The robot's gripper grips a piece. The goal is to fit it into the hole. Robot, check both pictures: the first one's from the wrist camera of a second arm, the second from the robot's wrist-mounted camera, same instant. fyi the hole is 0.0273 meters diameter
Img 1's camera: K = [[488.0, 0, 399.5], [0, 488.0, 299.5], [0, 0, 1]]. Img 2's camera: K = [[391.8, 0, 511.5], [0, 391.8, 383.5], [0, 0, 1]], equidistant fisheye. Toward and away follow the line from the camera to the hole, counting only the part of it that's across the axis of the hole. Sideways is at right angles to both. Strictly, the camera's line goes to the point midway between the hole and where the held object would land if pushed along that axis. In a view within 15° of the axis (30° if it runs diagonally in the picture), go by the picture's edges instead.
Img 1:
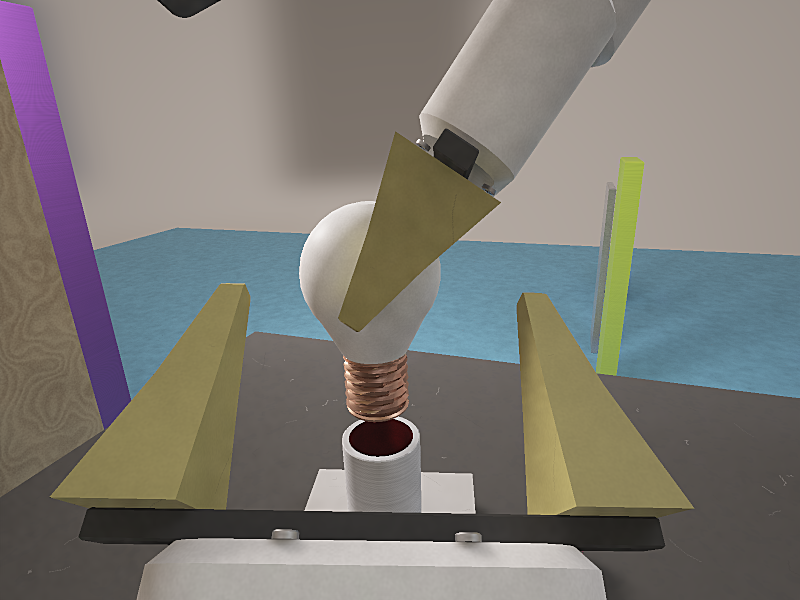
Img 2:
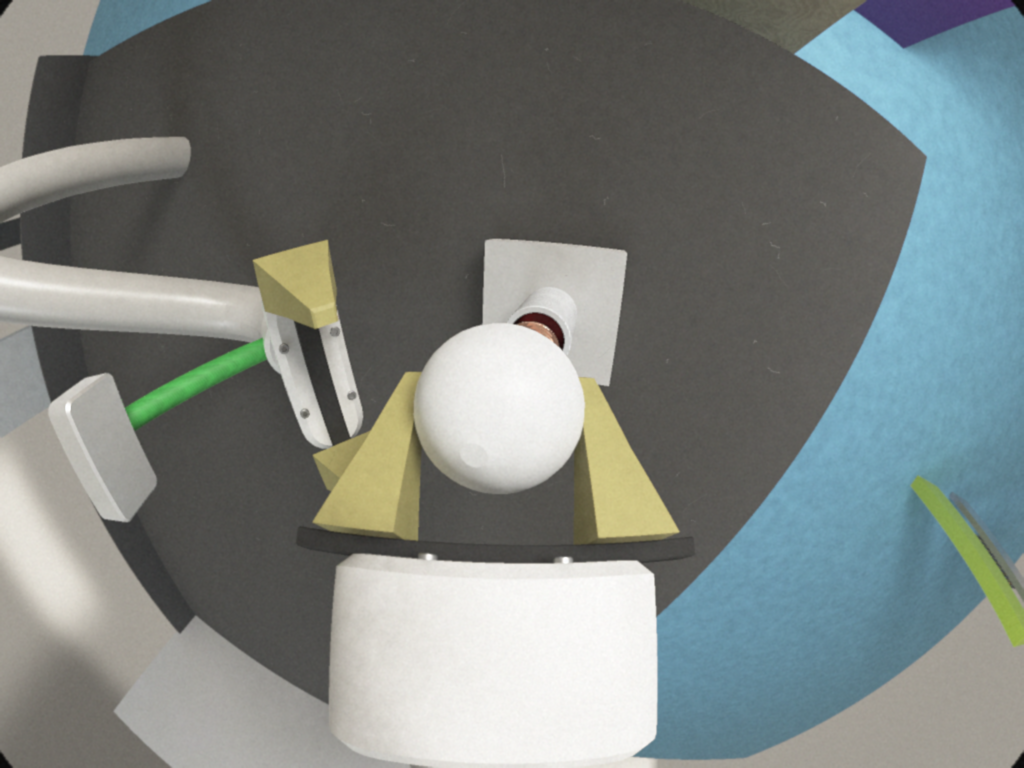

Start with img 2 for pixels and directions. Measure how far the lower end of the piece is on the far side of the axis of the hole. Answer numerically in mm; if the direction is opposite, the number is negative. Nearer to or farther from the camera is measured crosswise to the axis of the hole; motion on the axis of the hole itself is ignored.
-0.5
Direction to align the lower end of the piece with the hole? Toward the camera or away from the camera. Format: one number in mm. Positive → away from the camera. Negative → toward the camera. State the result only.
+0.5
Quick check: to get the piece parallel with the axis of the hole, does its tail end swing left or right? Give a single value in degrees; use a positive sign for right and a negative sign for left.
+0.1
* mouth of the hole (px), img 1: (381, 436)
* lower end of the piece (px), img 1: (378, 405)
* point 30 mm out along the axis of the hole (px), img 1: (377, 373)
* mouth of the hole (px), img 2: (536, 339)
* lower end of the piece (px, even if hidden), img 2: (531, 348)
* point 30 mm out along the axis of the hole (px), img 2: (524, 362)
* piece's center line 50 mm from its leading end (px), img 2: (504, 398)
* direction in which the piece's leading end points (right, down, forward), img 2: [0.22, -0.40, 0.89]
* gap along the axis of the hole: 14.8 mm
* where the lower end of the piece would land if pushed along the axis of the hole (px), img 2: (536, 338)
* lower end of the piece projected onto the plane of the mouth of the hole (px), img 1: (379, 436)
